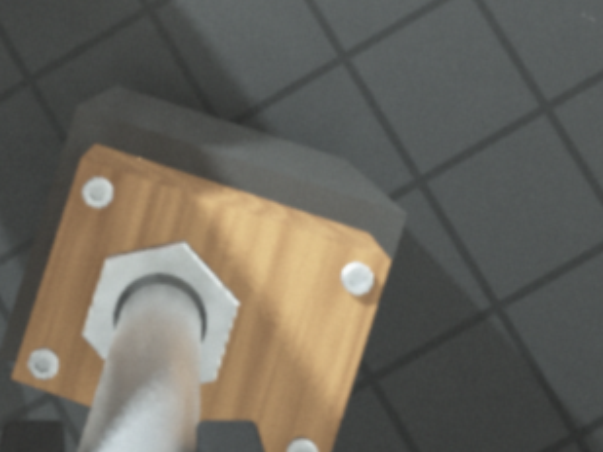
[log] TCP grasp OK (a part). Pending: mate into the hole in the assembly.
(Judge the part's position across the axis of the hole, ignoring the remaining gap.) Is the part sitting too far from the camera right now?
Yes

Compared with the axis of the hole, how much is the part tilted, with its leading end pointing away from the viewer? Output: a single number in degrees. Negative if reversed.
0

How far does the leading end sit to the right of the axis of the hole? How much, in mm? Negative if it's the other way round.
0

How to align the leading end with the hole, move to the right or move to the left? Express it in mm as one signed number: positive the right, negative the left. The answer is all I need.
0
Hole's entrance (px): (160, 320)
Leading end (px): (160, 325)
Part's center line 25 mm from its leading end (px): (153, 366)
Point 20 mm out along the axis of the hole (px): (154, 352)
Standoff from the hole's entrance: 0 mm
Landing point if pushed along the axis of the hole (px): (160, 324)
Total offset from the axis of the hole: 1 mm
